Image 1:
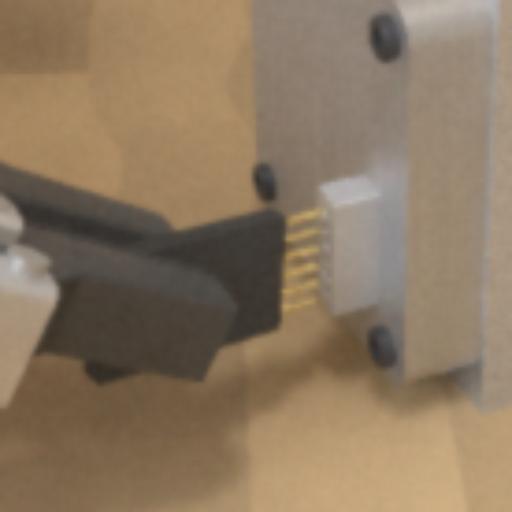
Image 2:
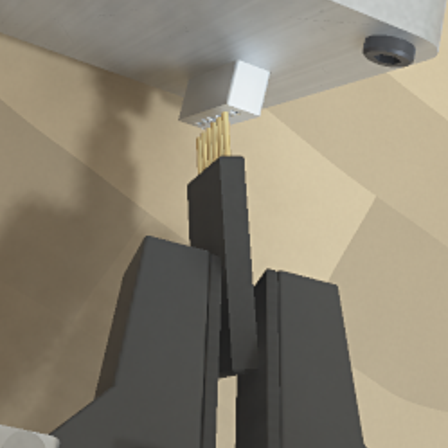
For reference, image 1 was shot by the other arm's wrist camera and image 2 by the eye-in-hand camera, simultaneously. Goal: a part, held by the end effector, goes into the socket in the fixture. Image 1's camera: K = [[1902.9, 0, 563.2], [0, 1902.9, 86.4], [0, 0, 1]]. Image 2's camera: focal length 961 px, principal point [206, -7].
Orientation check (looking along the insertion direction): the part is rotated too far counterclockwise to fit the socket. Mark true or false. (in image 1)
True

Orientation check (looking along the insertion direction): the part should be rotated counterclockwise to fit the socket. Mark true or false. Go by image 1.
False

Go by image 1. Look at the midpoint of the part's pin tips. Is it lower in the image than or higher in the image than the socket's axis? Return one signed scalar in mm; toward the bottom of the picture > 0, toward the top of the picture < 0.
0.4

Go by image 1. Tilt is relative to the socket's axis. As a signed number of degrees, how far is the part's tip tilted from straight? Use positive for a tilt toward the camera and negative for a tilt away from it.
-17°

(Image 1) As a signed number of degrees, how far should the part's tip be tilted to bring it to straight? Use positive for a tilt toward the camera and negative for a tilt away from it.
+17°

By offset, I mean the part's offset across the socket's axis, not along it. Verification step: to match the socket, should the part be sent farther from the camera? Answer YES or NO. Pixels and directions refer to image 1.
NO

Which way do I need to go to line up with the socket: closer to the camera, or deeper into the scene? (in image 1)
Closer to the camera.
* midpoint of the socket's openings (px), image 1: [325, 251]
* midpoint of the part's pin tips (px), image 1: [317, 257]
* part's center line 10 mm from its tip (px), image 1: [255, 274]
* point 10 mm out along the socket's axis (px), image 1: [254, 270]
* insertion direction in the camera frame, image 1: [0.88, -0.20, 0.44]
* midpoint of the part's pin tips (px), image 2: [211, 125]
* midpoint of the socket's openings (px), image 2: [217, 118]
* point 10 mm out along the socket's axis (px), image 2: [200, 185]
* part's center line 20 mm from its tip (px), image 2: [219, 266]
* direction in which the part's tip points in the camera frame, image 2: [-0.05, -0.91, 0.41]
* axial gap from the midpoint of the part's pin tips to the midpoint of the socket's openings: 1.1 mm
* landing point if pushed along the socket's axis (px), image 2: [213, 118]
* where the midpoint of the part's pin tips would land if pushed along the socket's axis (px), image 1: [325, 255]
